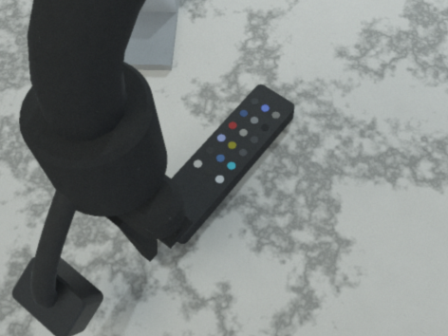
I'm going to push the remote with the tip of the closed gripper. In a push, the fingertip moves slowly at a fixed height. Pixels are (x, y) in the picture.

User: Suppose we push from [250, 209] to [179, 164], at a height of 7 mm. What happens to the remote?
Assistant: It slides, and turns clockwise by about 35° (seen from above).
